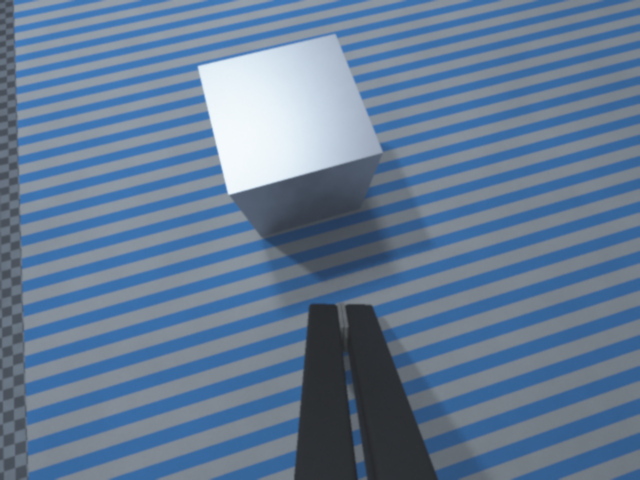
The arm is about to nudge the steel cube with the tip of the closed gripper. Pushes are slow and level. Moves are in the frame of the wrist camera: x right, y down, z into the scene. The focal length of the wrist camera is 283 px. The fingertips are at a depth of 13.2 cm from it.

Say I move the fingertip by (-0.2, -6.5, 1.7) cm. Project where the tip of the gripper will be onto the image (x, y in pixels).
(333, 182)

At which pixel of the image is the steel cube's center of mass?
(293, 149)

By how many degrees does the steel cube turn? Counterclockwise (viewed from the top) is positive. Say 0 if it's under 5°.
11

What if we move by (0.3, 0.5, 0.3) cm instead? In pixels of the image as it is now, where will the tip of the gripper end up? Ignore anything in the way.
(345, 323)

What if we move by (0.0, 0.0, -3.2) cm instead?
(346, 337)
